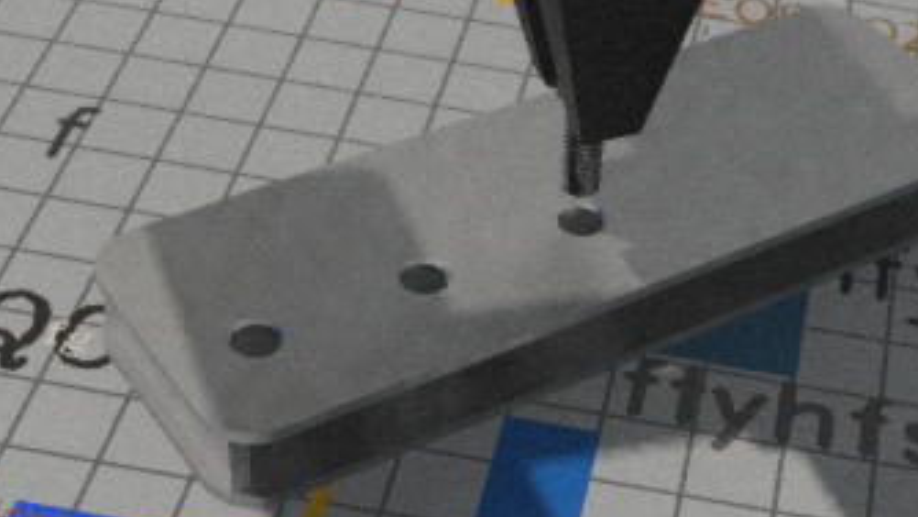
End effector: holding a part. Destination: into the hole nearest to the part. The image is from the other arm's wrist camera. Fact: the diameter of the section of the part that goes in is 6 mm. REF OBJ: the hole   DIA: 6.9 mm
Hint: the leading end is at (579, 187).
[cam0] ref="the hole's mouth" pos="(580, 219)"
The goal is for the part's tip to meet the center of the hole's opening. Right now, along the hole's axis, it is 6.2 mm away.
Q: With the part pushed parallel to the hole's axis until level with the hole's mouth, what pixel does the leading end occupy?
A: (576, 220)

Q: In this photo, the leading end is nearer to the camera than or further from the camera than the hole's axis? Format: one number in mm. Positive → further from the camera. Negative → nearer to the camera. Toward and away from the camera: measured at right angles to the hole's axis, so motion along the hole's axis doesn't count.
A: -0.3

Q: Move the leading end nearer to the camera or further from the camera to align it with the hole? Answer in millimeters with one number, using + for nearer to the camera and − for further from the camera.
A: -0.3

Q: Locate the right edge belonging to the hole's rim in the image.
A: (603, 221)

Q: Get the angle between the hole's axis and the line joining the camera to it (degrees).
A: 51°

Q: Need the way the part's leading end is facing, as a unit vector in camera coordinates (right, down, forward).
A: [-0.09, 0.70, 0.70]

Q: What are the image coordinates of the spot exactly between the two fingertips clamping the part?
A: (585, 103)
